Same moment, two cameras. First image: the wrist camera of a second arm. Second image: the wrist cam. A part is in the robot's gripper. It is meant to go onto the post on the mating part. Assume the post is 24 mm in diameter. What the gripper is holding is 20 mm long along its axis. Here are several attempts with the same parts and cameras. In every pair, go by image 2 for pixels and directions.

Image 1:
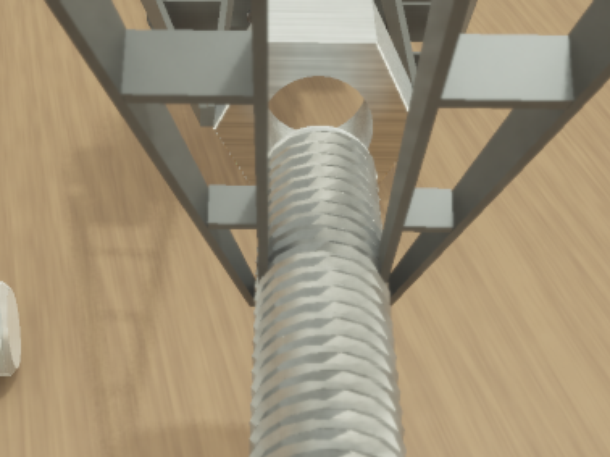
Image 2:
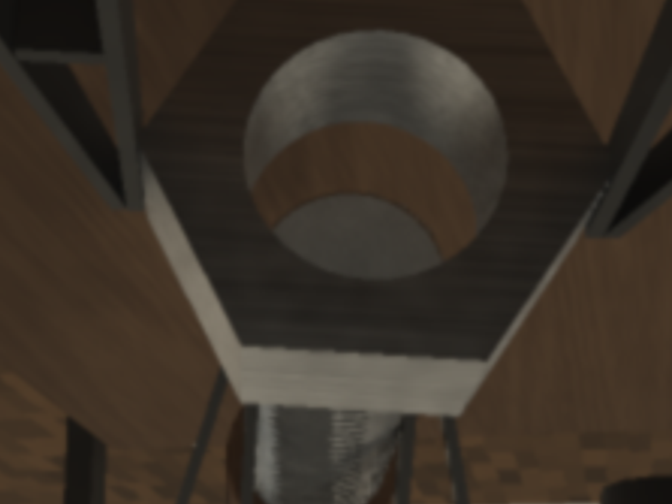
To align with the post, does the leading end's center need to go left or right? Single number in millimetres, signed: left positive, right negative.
0.0
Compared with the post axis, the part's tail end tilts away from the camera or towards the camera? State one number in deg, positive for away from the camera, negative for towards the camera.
0
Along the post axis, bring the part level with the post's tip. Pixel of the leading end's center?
(349, 284)
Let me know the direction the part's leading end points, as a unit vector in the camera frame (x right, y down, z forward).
[0.03, 0.18, 0.98]

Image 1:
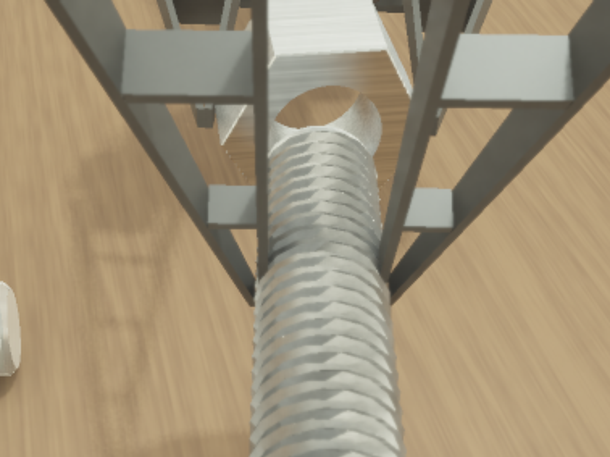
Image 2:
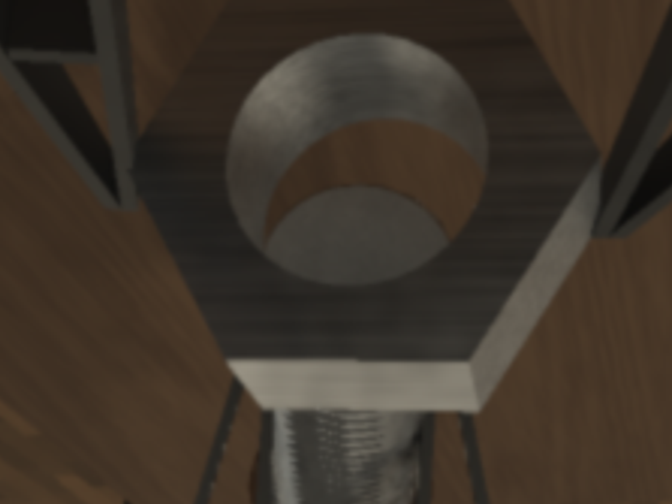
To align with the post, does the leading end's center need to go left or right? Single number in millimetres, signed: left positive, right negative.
1.8
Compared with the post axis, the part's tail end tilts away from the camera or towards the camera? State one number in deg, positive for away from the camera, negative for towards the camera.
-6
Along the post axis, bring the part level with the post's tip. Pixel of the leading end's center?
(373, 280)
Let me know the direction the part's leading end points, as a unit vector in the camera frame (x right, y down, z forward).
[0.21, 0.16, 0.96]

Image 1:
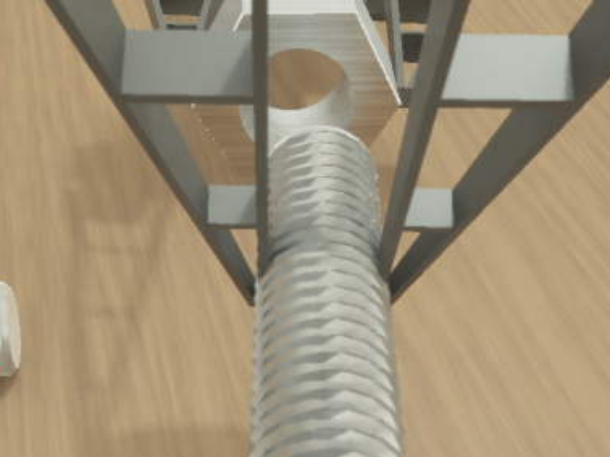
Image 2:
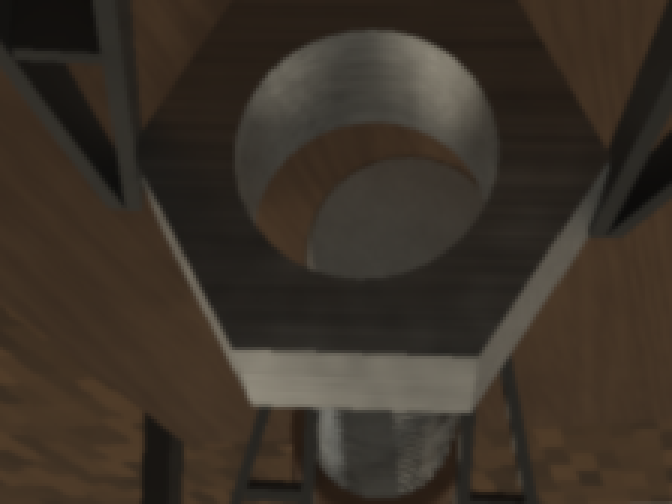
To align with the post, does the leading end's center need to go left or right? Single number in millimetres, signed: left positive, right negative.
-4.1
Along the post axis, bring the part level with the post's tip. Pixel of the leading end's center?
(366, 287)
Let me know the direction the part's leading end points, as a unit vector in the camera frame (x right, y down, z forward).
[0.13, 0.19, 0.97]

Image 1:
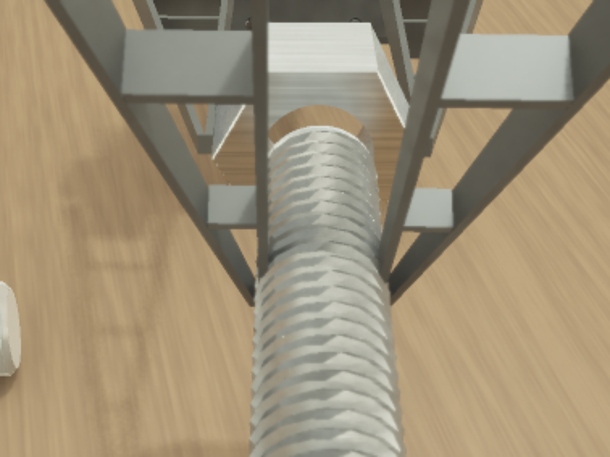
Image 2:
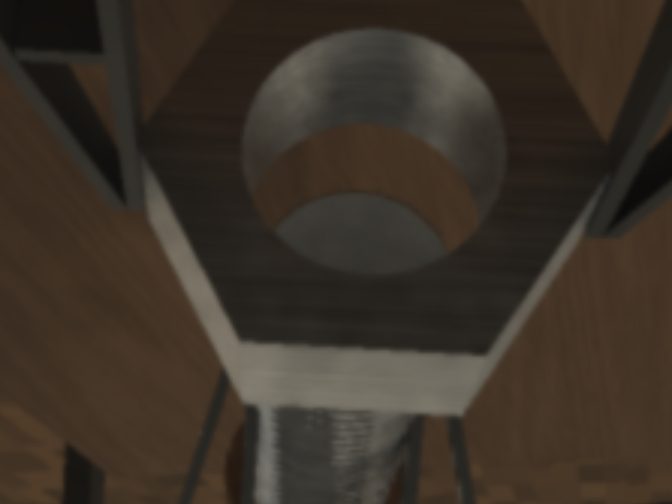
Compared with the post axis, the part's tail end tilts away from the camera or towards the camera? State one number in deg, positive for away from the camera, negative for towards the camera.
0
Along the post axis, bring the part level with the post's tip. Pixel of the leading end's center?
(355, 266)
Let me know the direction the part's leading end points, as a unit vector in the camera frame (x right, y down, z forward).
[0.04, 0.21, 0.98]
